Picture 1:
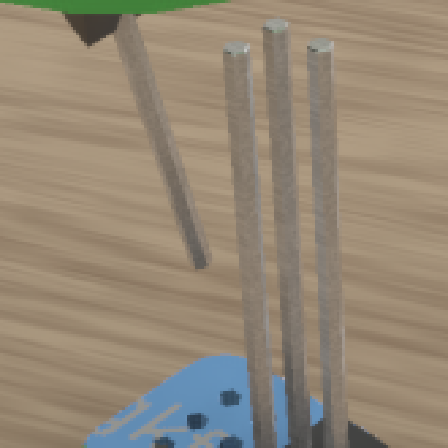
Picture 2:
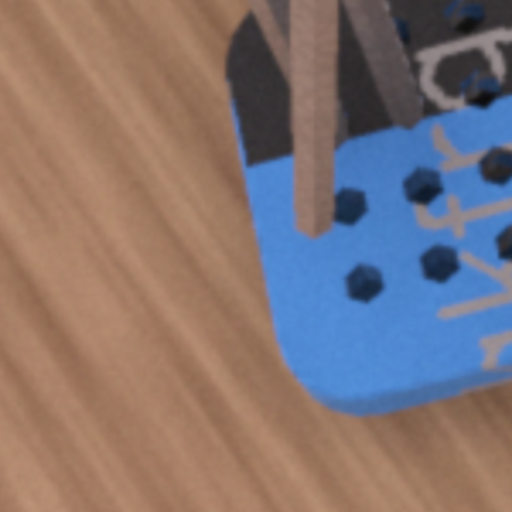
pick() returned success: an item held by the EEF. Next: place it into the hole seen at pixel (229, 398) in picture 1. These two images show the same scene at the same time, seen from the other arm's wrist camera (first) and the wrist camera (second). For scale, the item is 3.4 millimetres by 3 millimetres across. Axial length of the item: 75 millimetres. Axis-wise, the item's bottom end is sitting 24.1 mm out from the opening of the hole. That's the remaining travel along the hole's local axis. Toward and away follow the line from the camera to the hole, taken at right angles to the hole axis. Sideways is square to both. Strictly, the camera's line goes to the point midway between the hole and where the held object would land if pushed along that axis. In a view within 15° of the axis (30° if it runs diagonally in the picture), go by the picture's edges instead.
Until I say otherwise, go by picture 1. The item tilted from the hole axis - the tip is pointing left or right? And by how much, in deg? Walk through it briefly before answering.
Tip at (201, 262)
30 mm back along its center line: (151, 109)
If it were straight, that would be at (185, 85)
The difference has a component of 35.0 px left
At about 7.51 px/mm, that's 35.0 / 7.51 = 4.7 mm
Its back end leans asin(4.7 / 30) = 9° that way, so its tip points right
So: 9 deg right
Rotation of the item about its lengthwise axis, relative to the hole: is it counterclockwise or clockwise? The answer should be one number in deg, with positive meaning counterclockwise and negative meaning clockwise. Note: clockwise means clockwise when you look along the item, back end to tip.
-11
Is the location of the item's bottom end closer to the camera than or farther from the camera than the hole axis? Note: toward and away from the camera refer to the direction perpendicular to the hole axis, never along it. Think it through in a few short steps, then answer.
Picture 1: tip at (201, 262), hole at (229, 398)
Picture 2: tip at (314, 219), hole at (364, 283)
Let g be the gap along the axis, d the offset away from picture 1's camera, and s the offset to the right in picture 1
s ≈ -2.2 mm
In picture 1 it looks 19.8 mm out along the axis: 0.74 g + 0.67 d = 19.8
In picture 2 it looks 6.1 mm out along the axis: 0.38 g - 0.52 d + 0.76 s = 6.1
Solving: g = 24.2 mm, d = 2.8 mm
So: Farther
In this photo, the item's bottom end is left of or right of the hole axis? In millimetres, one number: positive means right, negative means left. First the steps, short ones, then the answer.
Tip at (201, 262), hole at (229, 398)
Gap along the axis ≈ 24.1 mm
Pushed straight in, it lands at (213, 386)
Its miss has a component of 14.3 px left
Scale that way ≈ 6.61 px/mm
Offset = 14.3 / 6.61 = 2.2 mm
So: -2.2
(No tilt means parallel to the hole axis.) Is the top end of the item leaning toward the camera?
Yes
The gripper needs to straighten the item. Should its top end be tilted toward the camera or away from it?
away
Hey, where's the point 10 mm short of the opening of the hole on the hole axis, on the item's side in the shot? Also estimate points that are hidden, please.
(224, 347)
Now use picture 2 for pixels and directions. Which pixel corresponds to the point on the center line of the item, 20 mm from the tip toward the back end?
(314, 97)
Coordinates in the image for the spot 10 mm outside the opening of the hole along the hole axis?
(342, 242)
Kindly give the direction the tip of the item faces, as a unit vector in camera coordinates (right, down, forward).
[0.00, 0.20, 0.98]
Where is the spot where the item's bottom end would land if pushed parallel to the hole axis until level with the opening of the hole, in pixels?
(369, 321)
